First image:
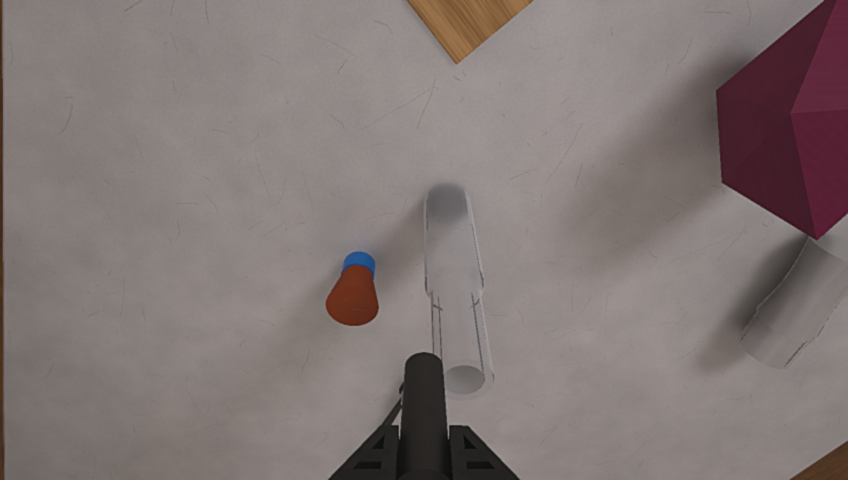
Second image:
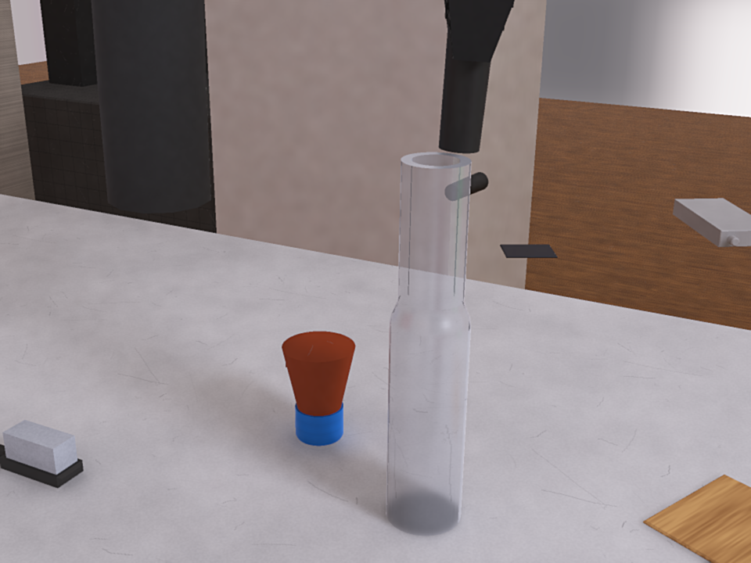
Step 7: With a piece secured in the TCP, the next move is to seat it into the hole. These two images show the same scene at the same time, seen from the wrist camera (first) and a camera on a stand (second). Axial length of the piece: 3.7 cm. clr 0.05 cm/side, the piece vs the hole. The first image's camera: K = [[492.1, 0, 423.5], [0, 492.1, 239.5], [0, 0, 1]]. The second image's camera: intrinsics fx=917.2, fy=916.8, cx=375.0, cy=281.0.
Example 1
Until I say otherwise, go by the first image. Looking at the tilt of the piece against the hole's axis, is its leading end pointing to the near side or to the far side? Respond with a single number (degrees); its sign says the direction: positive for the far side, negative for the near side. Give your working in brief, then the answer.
Leading end at [423, 366]
30 mm back along its center line: [423, 460]
If it were straight, that would be at [424, 464]
The difference has a component of 4.4 px to the near side
At about 2.56 px/mm, that's 4.4 / 2.56 = 1.7 mm
Its tail end leans asin(1.7 / 30) = 3° that way, so its leading end points to the far side
Final answer: 3
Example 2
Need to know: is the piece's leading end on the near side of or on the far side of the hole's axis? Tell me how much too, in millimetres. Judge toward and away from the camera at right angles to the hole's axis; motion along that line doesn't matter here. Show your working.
The first image: leading end at [423, 366], hole at [463, 380]
The second image: leading end at [458, 148], hole at [436, 160]
Let g be the gap along the axis, d the offset away from the first image's camera, and s the offset to the right in the first image
s ≈ -11.1 mm
In the first image it looks -4.6 mm out along the axis: 0.76 g + 0.65 d + 0.03 s = -4.6
In the second image it looks 5.9 mm across the axis (right is positive): -1.0 d + 0.09 s = 5.9
Solving: g = 0.3 mm, d = -6.9 mm
Final answer: 6.9 mm to the near side
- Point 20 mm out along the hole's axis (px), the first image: [469, 441]
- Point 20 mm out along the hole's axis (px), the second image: [439, 80]
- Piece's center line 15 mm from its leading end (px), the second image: [464, 91]
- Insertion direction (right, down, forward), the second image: [-0.01, 0.93, 0.36]
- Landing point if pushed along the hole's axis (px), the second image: [458, 150]
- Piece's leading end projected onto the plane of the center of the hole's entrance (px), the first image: [423, 365]
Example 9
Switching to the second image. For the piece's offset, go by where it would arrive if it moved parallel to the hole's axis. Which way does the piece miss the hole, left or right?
right
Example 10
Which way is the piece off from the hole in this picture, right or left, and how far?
Right, 5.8 mm
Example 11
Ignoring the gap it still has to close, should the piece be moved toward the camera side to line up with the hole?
Yes
